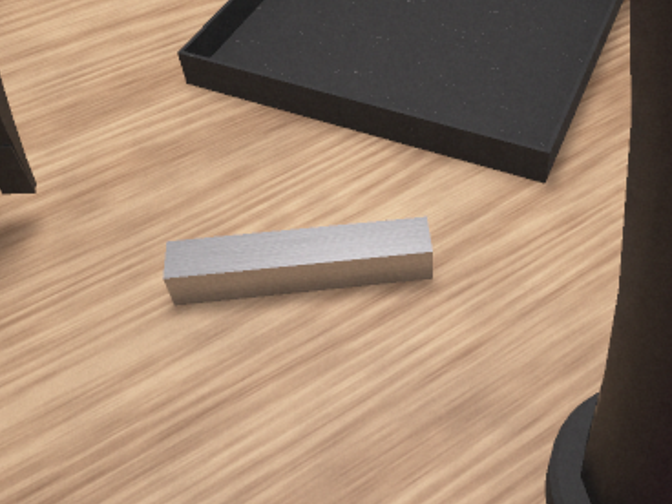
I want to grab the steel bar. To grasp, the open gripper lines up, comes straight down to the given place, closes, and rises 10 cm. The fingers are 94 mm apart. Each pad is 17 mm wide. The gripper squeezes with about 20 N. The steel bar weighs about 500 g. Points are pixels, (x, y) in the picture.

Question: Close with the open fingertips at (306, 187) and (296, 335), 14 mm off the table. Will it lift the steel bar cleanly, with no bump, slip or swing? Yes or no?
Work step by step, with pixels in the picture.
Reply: Way in: clear.
The fingers overlap it by 8 mm from their tips.
Width at the pads: 23 mm
Once gripped, the pads press on it head-on.
Weight: about 500 g
Center of mass: (302, 260), 1 mm horizontally from the middle of where it's gripped
The pads can hold that.
Answer: Yes
